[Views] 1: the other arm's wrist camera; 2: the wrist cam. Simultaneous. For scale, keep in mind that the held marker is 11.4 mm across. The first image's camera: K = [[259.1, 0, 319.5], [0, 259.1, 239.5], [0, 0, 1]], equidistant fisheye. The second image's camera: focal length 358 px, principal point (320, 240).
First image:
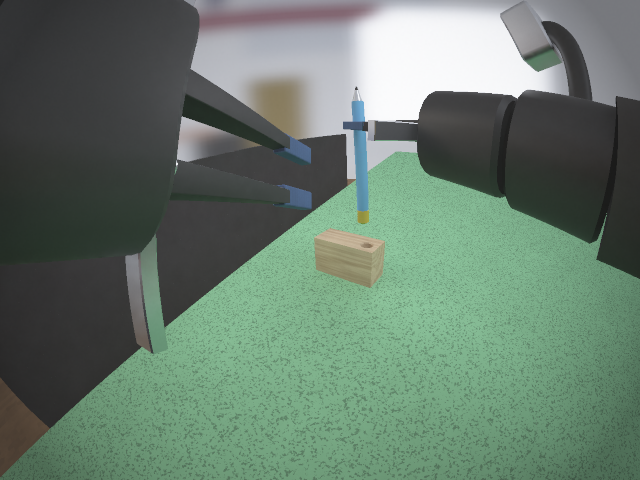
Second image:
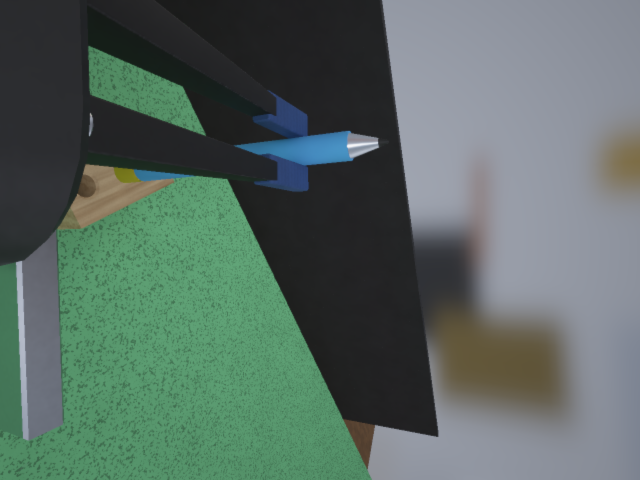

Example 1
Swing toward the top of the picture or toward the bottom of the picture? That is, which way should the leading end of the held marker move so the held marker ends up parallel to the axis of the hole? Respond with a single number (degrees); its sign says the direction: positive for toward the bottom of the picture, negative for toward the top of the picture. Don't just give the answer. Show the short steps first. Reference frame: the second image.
Leading end at (122, 171)
50 mm back along its center line: (206, 162)
If it were straight, that would be at (202, 162)
The difference has a component of 0.1 px toward the top of the picture
At about 2.3 px/mm, that's 0.1 / 2.3 = 0.0 mm
Its tail end leans asin(0.0 / 50) = 0° that way
So: 0
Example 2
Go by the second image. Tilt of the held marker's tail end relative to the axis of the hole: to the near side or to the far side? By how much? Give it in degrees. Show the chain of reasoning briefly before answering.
If it were straight, the held marker would be seen about 40° from end-on
It's seen about 43° from end-on
Its tail end leans 43 - 40 = 3° to the far side, so its leading end points to the near side
So: far side, 3°
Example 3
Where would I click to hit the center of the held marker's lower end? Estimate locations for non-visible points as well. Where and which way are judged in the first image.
(363, 222)
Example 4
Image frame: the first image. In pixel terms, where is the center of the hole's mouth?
(366, 244)
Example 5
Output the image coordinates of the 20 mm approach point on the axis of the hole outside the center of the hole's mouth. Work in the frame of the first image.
(367, 227)
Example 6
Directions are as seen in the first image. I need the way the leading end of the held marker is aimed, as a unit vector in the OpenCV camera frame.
[0.08, 0.92, 0.38]
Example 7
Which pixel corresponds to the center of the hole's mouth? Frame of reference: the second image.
(86, 185)
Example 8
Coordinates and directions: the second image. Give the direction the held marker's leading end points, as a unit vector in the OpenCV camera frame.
[-0.94, 0.02, 0.33]
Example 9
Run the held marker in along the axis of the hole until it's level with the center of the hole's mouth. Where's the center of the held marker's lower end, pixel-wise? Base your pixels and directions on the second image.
(86, 176)
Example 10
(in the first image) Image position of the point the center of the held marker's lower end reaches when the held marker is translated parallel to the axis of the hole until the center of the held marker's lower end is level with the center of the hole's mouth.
(362, 246)
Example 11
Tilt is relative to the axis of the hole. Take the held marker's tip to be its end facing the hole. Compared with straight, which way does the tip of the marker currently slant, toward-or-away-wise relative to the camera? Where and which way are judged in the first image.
Toward the camera
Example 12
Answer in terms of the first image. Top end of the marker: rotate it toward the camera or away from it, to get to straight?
Toward
